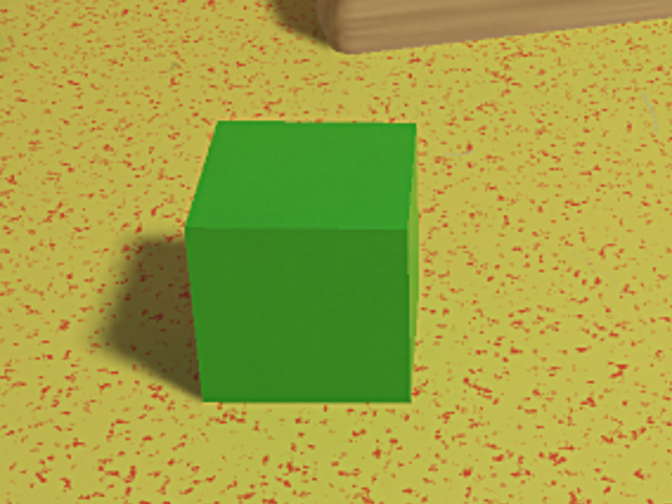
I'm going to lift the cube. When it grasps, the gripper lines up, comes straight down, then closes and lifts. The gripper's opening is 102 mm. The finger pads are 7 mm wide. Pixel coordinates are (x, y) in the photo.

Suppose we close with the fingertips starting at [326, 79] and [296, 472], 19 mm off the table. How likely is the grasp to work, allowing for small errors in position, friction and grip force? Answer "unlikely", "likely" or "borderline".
likely
